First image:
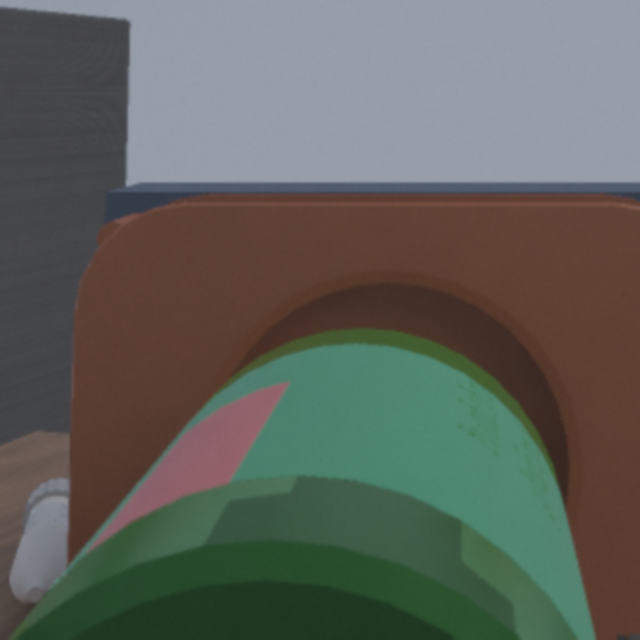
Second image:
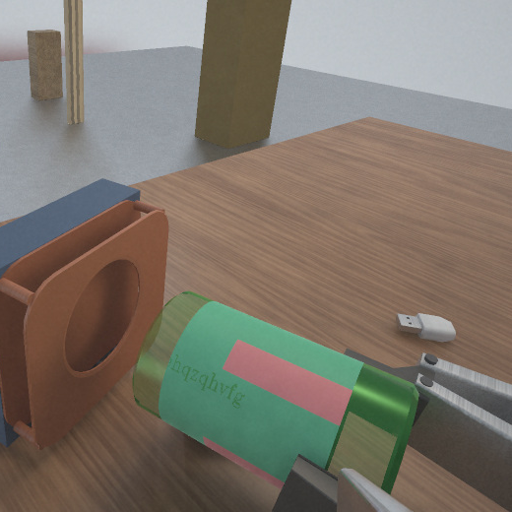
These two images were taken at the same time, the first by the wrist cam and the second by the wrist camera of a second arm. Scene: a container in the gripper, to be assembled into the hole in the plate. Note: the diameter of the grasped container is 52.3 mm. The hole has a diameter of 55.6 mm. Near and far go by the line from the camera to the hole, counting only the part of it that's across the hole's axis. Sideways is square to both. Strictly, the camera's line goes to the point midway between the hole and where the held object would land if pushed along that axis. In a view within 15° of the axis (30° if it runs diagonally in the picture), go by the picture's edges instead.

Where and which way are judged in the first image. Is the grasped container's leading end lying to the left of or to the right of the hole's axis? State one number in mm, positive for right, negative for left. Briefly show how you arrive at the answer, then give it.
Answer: Leading end at (362, 532), hole at (387, 469)
Gap along the axis ≈ 32.5 mm
Pushed straight in, it lands at (377, 466)
Its miss has a component of 9.7 px left
Scale that way ≈ 6.58 px/mm
Offset = 9.7 / 6.58 = 1.5 mm
=> -1.5
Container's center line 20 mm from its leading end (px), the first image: (349, 587)
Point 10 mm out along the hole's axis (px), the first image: (383, 488)
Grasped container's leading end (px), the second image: (165, 346)
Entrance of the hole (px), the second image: (107, 316)
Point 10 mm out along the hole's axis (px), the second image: (124, 325)
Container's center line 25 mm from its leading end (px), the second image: (217, 373)
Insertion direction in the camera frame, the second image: [-0.82, -0.29, 0.49]
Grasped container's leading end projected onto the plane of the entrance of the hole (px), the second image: (105, 317)
